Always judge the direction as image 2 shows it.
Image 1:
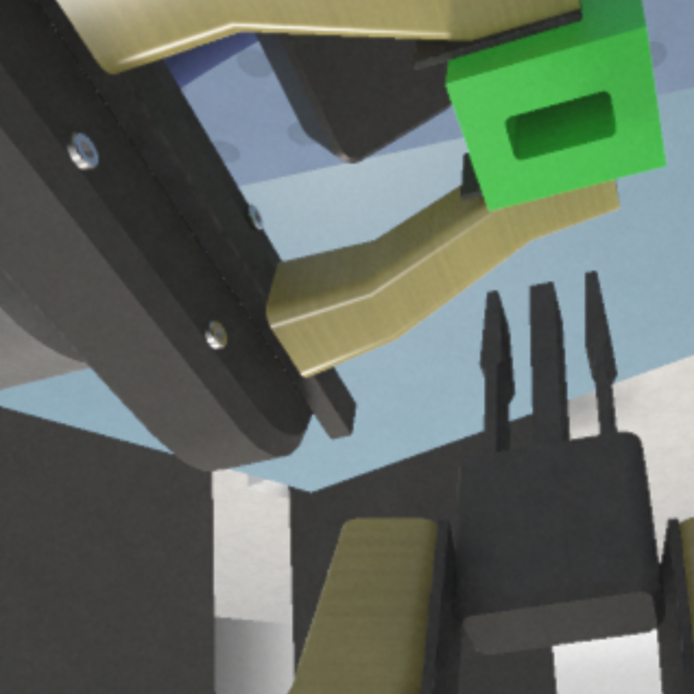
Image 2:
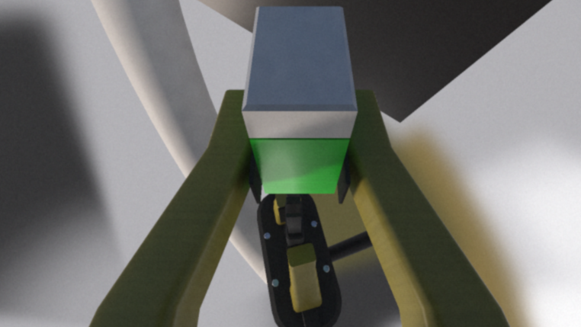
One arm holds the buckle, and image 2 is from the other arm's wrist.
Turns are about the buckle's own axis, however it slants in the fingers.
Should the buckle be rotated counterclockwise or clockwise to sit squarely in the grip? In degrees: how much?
Counterclockwise, 11°
